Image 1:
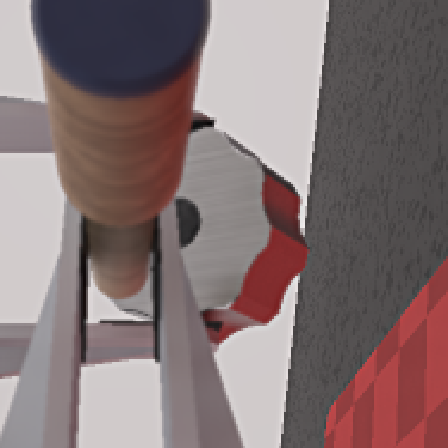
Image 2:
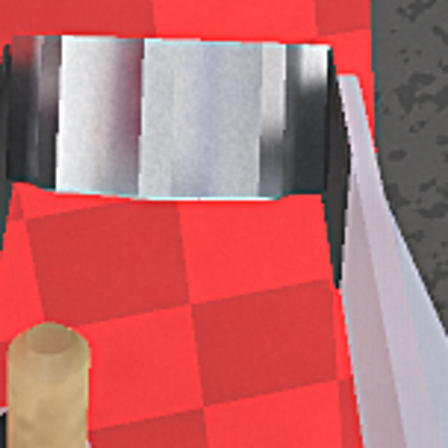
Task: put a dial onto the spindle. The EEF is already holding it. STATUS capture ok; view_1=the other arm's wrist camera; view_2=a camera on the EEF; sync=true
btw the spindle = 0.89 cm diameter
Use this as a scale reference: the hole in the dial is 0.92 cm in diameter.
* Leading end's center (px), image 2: (166, 183)
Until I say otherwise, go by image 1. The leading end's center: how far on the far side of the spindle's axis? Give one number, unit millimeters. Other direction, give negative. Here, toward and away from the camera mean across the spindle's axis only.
12.9
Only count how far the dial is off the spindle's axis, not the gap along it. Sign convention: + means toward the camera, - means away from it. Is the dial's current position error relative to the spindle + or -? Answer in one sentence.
The error is -.
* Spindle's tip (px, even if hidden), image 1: (119, 273)
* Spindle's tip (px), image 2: (49, 338)
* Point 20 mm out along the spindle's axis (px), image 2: (52, 186)
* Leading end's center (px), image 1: (176, 223)
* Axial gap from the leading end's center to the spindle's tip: 14.0 mm
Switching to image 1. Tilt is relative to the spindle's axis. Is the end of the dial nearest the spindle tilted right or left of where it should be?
left
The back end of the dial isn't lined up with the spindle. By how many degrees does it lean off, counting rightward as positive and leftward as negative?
+30°
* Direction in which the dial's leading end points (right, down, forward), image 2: [-0.04, 1.00, -0.09]
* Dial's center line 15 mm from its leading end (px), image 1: (215, 244)
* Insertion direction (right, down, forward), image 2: [-0.06, 0.90, 0.43]
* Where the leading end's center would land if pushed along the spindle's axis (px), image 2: (160, 284)
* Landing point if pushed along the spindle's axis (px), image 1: (180, 199)
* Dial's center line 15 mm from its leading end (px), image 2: (171, 47)
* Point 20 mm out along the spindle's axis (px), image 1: (119, 300)
